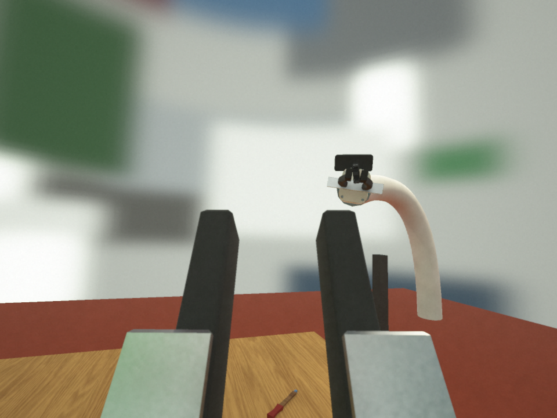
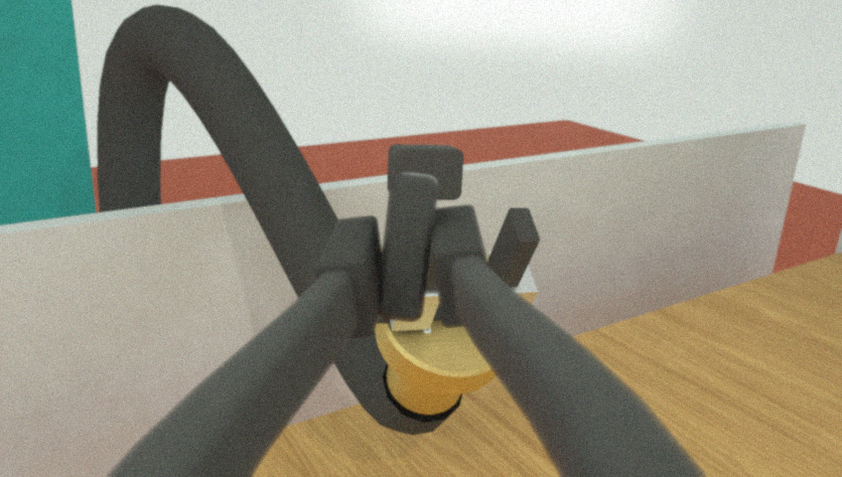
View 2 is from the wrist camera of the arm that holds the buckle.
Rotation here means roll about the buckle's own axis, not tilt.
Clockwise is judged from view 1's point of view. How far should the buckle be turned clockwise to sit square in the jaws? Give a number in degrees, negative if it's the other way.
13
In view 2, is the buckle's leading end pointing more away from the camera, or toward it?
Away
